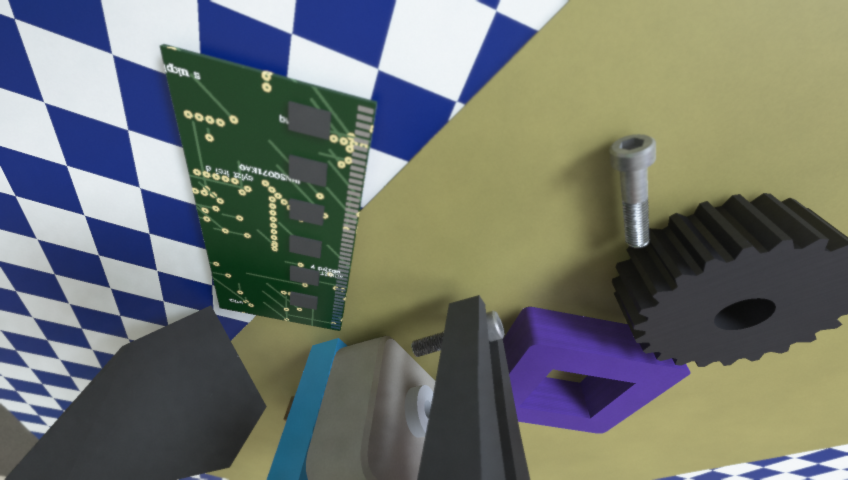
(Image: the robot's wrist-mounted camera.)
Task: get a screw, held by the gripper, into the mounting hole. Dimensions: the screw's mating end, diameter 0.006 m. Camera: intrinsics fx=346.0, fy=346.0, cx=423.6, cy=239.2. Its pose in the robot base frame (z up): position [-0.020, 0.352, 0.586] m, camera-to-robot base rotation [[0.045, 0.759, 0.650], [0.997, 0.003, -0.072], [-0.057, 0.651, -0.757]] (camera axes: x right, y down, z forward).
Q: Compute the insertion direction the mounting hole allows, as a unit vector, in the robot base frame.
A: [0.44, -0.90, 0.00]

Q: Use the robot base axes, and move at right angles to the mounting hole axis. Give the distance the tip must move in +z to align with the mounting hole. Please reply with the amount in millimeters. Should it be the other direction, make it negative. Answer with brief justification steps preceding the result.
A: Move down in the image ≈ 21.6 mm, along [0.46, 0.22, 0.86]
Move away from the camera ≈ 21.9 mm, along [0.78, 0.37, -0.51]
z: 21.6 × 0.86 + 21.9 × -0.51 = 7.4 mm
=> 7.4

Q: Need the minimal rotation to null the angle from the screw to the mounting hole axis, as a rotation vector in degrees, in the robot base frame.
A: [3, 1, 0]

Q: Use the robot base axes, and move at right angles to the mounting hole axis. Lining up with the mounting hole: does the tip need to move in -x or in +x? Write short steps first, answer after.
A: Move down in the image ≈ 21.6 mm, along [0.46, 0.22, 0.86]
Move away from the camera ≈ 21.9 mm, along [0.78, 0.37, -0.51]
x: 21.6 × 0.46 + 21.9 × 0.78 = 27.0 mm
=> +x

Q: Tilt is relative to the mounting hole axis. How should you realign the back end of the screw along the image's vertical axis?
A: Tilt it down

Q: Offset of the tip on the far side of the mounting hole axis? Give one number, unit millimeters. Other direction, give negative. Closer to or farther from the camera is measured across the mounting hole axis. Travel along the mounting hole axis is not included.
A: -21.9

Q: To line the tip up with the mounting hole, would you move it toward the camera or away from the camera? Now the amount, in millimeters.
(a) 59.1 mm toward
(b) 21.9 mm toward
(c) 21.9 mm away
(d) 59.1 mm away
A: c

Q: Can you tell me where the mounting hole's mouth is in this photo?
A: [428, 409]

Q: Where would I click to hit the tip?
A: [415, 348]

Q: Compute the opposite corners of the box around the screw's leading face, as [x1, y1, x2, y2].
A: [411, 340, 419, 357]

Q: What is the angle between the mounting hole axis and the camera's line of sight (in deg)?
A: 63

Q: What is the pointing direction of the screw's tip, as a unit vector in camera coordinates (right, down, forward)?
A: [-0.88, 0.36, 0.30]

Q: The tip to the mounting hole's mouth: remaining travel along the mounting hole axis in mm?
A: 10.1 mm

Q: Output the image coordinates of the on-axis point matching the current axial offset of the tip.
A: [451, 405]

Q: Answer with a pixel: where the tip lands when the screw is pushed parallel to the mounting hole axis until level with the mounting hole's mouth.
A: [391, 354]

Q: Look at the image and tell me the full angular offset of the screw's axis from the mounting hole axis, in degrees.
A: 3
